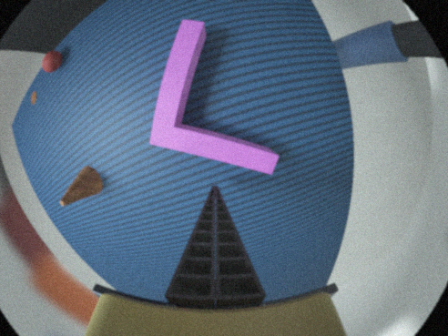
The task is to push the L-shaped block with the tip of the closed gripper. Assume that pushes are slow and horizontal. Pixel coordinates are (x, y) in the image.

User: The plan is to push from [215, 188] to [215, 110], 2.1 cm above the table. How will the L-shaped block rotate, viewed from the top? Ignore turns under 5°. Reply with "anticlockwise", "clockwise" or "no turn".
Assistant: anticlockwise
